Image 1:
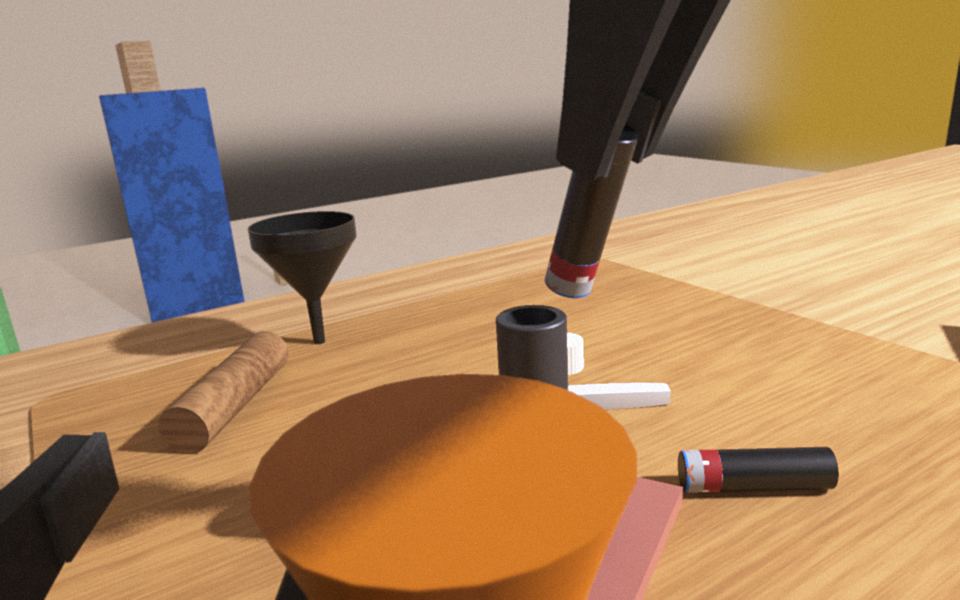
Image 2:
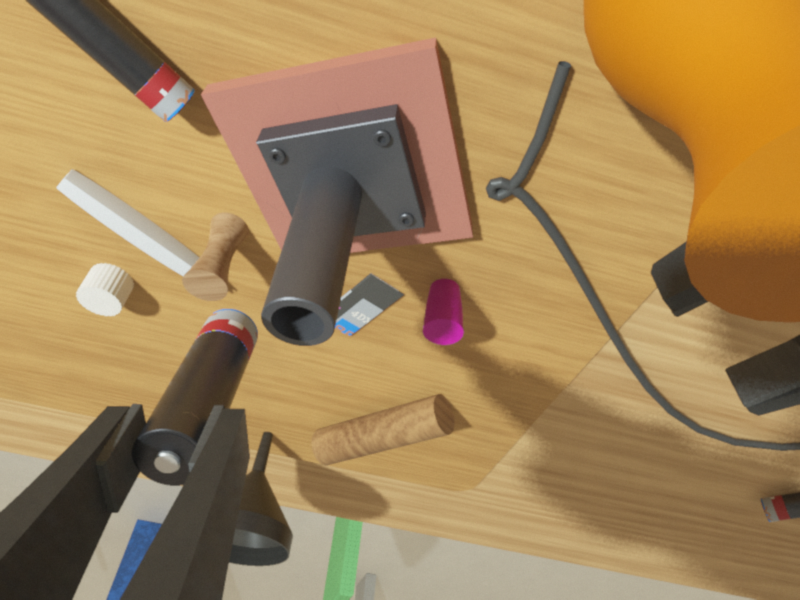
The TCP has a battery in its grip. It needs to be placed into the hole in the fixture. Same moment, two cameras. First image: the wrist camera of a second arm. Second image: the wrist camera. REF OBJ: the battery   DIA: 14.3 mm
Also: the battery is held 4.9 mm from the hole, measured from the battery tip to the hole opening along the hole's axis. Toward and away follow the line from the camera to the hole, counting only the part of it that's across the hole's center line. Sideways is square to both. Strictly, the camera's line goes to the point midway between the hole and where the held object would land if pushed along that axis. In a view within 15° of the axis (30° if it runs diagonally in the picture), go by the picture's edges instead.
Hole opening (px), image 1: (531, 316)
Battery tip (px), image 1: (567, 284)
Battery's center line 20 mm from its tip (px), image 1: (583, 228)
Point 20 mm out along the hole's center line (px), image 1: (528, 248)
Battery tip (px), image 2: (231, 331)
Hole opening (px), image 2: (297, 323)
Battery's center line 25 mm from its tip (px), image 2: (205, 385)
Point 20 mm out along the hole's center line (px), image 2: (281, 384)
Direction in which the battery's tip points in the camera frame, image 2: [-0.01, -0.45, 0.89]
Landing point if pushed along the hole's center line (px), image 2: (236, 317)
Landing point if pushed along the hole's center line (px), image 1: (567, 300)
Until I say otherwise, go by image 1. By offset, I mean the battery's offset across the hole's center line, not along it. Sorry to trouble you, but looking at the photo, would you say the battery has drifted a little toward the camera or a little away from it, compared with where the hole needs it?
away
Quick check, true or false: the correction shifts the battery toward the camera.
True
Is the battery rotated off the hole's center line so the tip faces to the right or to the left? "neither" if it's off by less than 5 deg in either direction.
Left
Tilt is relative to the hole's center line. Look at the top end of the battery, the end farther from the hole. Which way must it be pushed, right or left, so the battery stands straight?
Left
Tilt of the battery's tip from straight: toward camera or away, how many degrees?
Away, 17°
